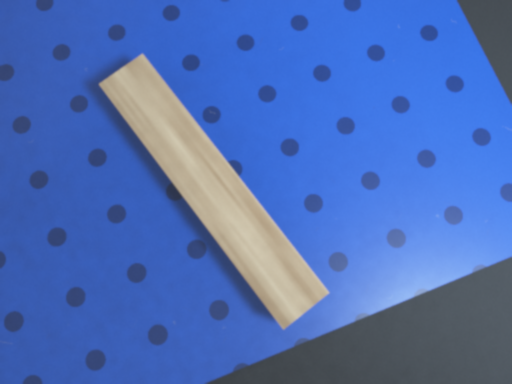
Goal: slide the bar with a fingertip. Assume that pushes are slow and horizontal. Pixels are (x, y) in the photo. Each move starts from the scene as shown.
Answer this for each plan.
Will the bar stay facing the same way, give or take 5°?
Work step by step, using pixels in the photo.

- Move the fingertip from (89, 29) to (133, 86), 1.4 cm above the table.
Center of mass: (211, 188)
The line of the push goes through the center of mass.
That leaves almost no lever to turn it.
Answer: Yes

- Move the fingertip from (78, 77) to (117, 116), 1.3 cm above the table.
Center of mass: (211, 188)
Looking along the push, its line passes 0.9 cm right of the center of mass.
The fingertip meets that side 82° from head-on, so it slides along it, and the force ends up near the center of mass.
Answer: Yes

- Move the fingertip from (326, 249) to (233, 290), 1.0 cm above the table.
Center of mass: (211, 188)
Looking along the push, its line passes 5.9 cm left of the center of mass.
Pushing on the left turns it clockwise.
Answer: No

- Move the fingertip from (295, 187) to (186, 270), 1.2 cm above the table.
Center of mass: (211, 188)
Looking along the push, its line passes 3.0 cm left of the center of mass.
Pushing on the left turns it clockwise.
Answer: No

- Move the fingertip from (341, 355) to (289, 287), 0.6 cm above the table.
Center of mass: (211, 188)
Looking along the push, its line passes 0.1 cm right of the center of mass.
That leaves almost no lever to turn it.
Answer: Yes
